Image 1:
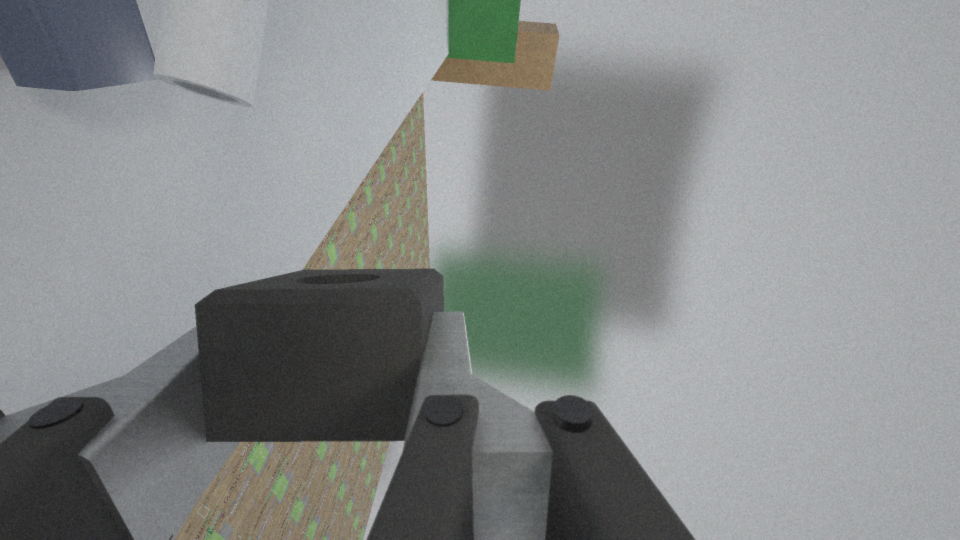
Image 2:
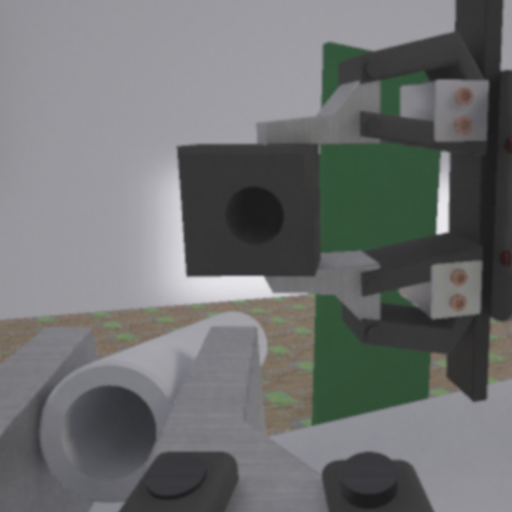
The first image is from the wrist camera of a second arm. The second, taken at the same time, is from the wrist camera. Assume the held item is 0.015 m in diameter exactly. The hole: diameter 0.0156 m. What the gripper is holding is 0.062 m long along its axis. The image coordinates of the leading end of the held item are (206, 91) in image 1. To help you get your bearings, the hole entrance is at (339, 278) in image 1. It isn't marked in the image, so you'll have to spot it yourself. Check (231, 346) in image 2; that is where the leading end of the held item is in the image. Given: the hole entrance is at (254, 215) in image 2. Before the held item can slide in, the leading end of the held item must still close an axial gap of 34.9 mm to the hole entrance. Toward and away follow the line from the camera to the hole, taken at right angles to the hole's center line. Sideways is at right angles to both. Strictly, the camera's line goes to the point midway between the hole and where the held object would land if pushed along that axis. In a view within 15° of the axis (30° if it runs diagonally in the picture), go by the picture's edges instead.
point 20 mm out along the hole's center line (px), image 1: (334, 173)
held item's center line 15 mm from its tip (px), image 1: (217, 6)
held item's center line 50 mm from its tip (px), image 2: (150, 404)
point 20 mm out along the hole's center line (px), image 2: (238, 229)
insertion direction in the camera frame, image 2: [-0.01, -0.20, 0.98]
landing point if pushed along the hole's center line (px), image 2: (260, 298)
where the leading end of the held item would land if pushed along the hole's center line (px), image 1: (220, 279)
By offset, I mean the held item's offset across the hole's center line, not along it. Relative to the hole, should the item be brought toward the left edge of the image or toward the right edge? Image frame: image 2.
It should be brought toward the left edge.
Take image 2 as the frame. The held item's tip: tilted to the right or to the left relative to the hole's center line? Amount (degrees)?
left, 1°
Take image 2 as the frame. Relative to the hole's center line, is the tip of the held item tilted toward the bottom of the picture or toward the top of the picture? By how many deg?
down, 13°
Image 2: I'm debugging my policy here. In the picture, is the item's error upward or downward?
Downward
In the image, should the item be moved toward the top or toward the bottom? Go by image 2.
Top
